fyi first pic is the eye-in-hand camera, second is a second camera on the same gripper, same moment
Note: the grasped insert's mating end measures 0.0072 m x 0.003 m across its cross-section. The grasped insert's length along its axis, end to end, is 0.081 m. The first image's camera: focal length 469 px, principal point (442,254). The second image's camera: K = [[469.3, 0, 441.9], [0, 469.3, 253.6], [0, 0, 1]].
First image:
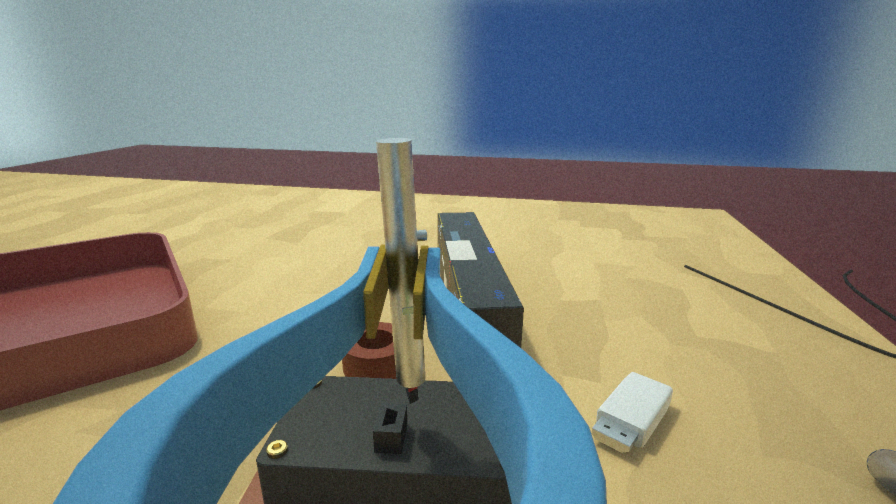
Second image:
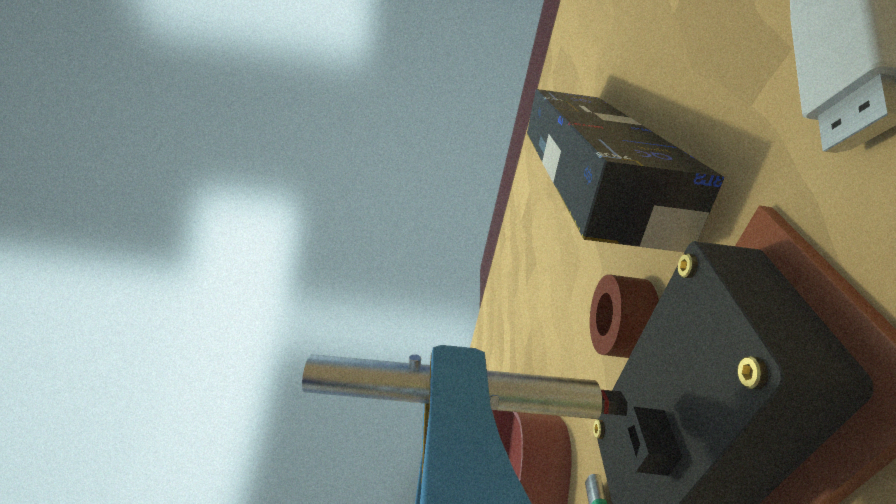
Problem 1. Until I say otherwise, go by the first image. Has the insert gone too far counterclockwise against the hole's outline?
Yes
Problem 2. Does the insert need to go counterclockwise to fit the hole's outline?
No
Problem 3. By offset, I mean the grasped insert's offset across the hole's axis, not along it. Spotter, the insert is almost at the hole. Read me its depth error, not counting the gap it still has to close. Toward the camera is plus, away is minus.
-4.8 mm
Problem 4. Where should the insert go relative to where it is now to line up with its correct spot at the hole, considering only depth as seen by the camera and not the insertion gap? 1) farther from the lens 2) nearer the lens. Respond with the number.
2
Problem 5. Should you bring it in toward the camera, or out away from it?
In toward the camera
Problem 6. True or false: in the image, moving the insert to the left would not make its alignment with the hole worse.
True
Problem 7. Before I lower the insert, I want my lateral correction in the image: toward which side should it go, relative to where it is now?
The left.
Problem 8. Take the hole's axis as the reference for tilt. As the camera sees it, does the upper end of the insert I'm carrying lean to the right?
No
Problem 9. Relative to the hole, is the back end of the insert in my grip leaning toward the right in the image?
No
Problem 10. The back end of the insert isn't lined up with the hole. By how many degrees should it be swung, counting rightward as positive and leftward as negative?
+2°
